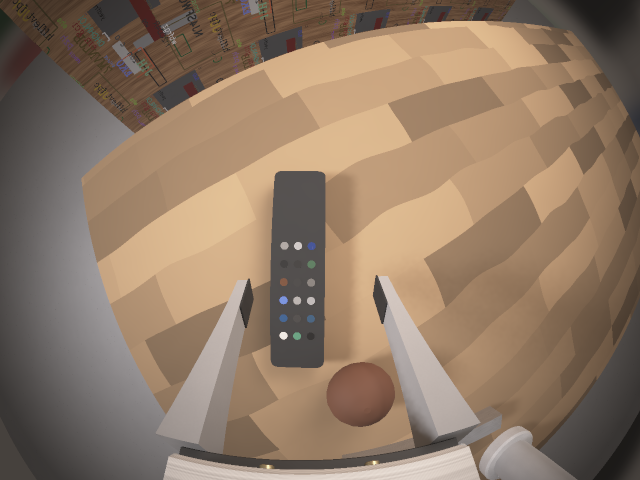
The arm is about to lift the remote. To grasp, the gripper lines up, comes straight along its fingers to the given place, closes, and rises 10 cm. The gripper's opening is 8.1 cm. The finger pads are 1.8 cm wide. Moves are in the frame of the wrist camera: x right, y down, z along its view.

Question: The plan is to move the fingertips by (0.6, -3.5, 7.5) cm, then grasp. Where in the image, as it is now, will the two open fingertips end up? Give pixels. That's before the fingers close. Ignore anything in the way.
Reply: (278, 237) and (364, 235)

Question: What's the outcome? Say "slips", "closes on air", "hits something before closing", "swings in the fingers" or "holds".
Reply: hits something before closing
